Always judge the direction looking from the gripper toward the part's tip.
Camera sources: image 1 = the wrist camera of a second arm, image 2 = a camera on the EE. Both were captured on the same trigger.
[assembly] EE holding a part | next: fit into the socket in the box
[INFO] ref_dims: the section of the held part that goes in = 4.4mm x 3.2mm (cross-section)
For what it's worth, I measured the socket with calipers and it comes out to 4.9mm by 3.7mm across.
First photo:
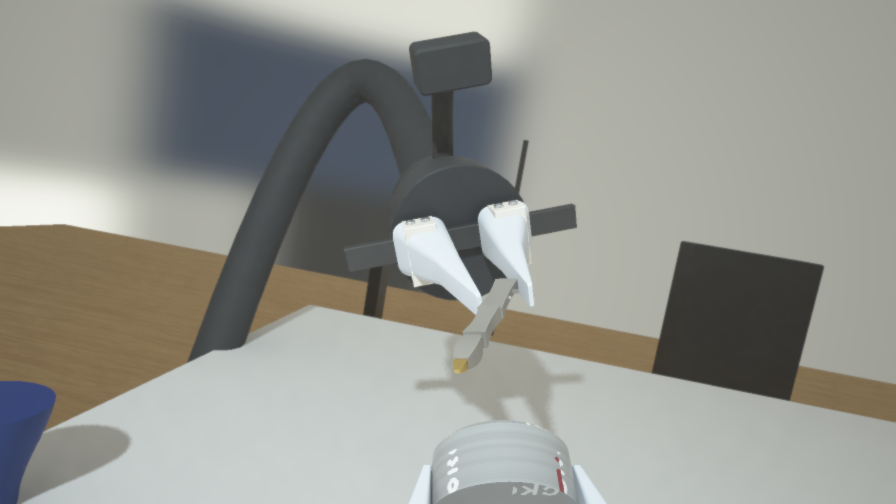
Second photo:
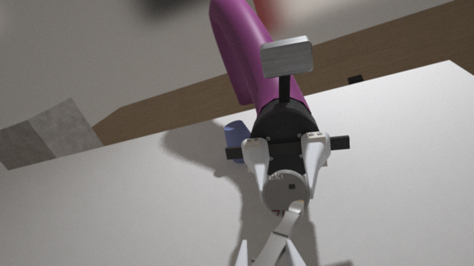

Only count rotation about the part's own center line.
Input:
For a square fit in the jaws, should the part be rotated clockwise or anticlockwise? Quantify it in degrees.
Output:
0°
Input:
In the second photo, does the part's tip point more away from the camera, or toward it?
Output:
away
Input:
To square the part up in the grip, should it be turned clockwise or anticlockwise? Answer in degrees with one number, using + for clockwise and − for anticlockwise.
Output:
0
